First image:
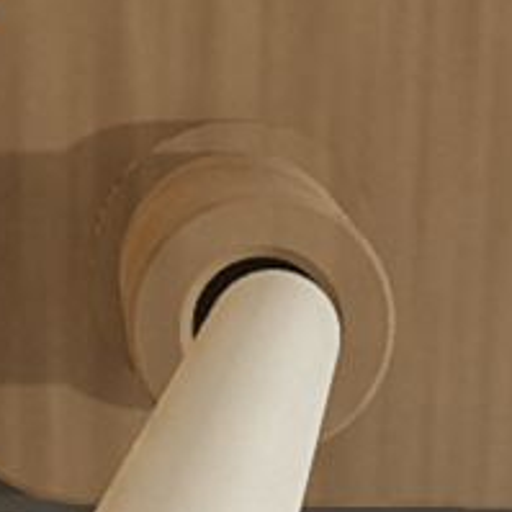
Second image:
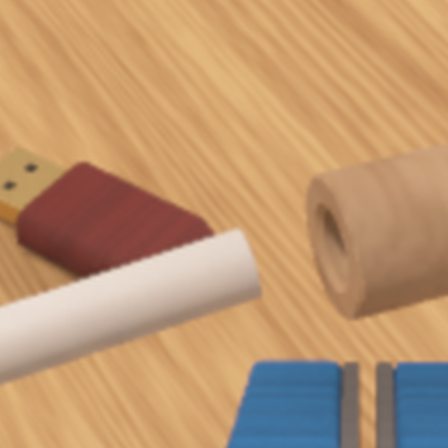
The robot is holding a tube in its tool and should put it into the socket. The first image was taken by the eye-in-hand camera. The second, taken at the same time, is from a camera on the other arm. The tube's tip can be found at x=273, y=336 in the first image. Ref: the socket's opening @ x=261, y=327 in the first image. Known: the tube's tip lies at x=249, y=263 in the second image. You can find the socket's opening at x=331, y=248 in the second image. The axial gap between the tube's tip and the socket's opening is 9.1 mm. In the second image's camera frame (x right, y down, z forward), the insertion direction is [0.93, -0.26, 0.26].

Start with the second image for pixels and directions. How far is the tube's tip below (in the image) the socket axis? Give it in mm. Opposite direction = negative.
-1
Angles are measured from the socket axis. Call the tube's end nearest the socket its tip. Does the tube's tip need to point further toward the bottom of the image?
Yes
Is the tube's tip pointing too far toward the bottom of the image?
No
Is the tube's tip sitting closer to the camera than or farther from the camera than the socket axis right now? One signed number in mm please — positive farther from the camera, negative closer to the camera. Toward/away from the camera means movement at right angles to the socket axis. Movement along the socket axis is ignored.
0
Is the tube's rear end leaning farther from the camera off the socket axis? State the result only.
Yes
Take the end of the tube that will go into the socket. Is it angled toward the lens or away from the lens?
Toward the lens
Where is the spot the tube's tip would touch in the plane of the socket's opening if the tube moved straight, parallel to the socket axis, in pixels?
x=328, y=243
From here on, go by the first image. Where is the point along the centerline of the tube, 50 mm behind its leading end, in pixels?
x=207, y=500
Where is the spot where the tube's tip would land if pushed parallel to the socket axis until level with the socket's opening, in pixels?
x=263, y=314
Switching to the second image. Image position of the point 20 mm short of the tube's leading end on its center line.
x=70, y=323
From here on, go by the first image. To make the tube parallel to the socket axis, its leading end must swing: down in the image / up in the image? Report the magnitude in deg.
0 degrees
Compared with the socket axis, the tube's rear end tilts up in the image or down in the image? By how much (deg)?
0 degrees
